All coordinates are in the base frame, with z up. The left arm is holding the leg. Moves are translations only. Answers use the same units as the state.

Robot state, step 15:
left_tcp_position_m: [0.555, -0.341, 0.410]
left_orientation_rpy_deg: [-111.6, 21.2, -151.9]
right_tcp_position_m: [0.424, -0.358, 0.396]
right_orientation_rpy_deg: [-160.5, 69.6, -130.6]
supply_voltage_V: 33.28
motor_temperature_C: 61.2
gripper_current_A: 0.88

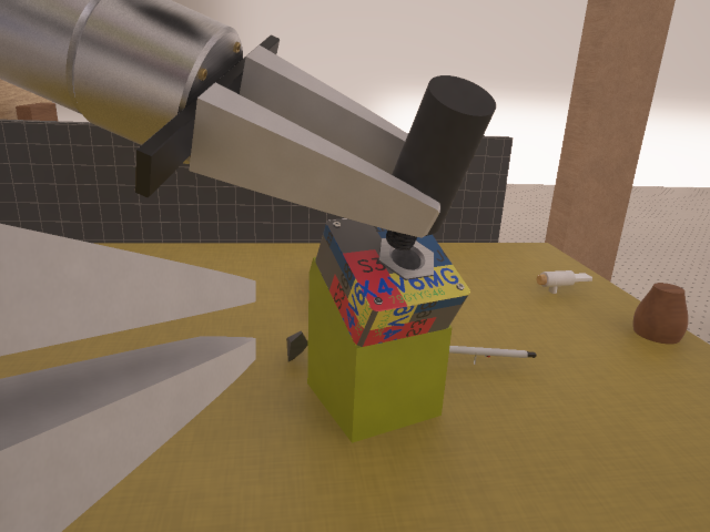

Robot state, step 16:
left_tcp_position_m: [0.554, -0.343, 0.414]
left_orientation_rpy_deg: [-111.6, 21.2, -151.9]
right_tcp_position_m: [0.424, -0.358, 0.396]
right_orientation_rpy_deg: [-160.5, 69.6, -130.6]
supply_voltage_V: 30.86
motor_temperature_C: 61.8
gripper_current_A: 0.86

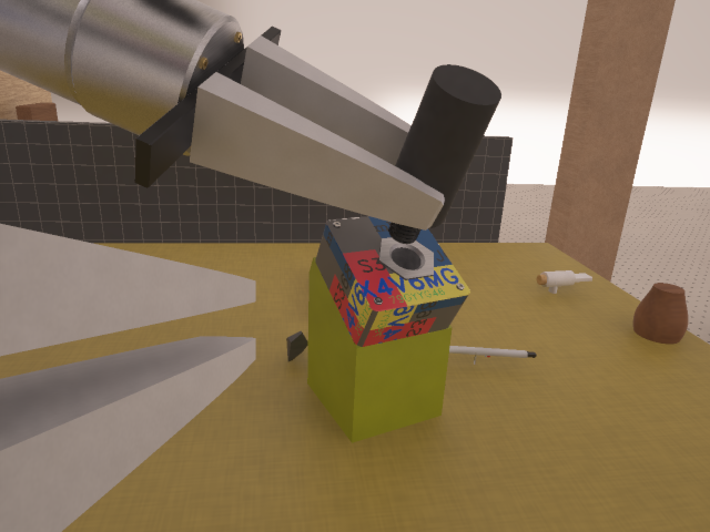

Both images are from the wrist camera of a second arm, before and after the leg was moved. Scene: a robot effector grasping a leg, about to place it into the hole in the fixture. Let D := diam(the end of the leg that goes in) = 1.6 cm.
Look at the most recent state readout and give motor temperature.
61.8 C
